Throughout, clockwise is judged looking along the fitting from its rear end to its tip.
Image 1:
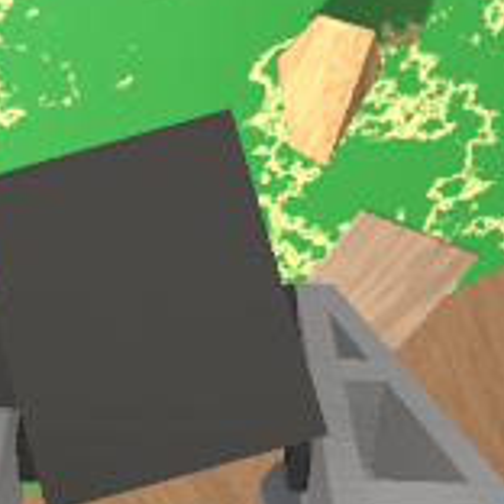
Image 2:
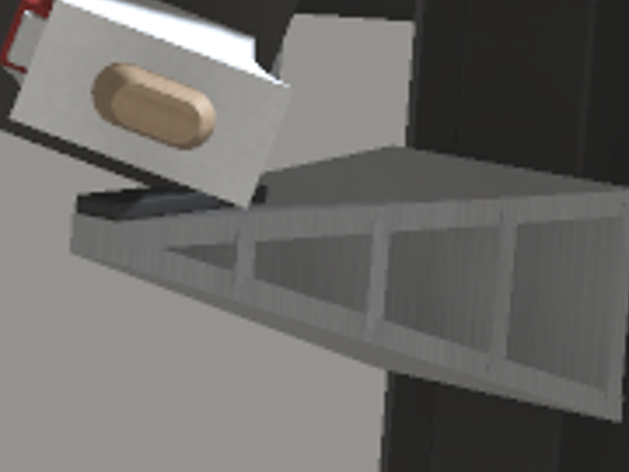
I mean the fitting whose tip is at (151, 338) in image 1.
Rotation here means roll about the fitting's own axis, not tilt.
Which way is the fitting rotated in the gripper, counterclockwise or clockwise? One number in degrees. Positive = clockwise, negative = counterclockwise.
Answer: -17
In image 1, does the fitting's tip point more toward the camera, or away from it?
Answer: Away
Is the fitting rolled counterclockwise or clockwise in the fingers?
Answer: Counterclockwise
